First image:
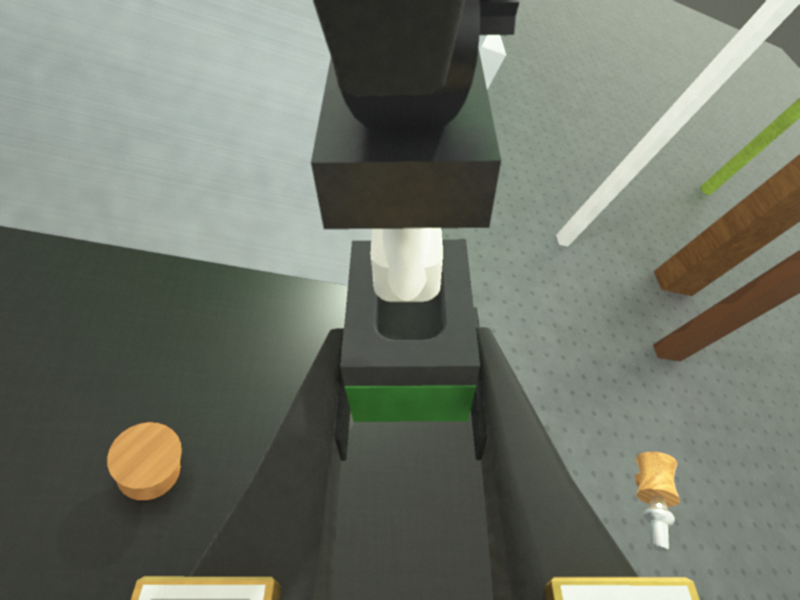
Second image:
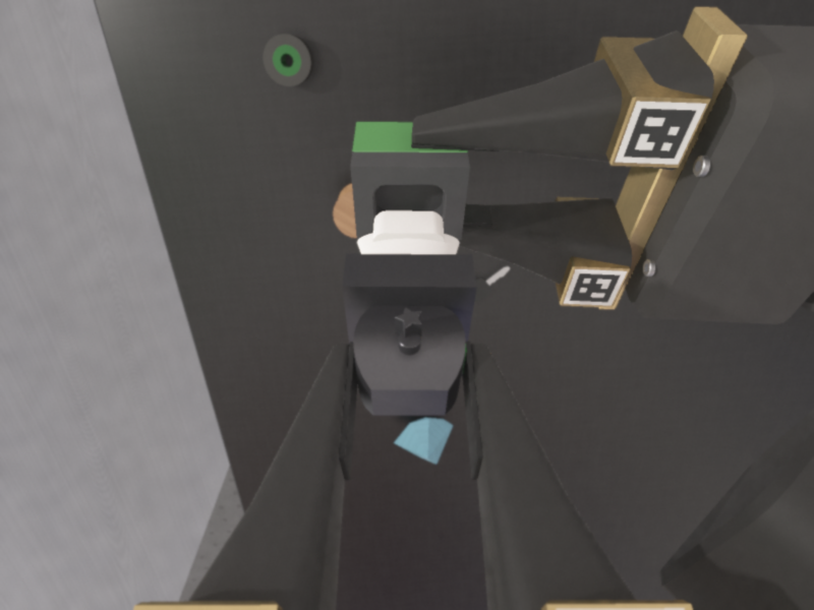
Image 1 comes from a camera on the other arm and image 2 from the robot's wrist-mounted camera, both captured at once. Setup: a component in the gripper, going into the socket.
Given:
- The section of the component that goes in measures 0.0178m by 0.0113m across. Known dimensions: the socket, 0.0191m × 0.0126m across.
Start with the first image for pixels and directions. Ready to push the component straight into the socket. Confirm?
Yes. It's lined up and straight, so slide it straight in.
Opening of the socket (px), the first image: (409, 296)
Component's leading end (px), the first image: (406, 264)
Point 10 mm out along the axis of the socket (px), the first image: (409, 262)
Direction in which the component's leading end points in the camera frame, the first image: [0.02, 0.61, 0.79]
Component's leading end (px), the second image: (408, 227)
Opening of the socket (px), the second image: (409, 205)
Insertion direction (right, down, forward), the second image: [0.00, -0.74, 0.67]
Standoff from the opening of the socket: 9.1 mm
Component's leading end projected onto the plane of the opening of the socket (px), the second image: (408, 206)
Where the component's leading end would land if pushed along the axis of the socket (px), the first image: (407, 295)
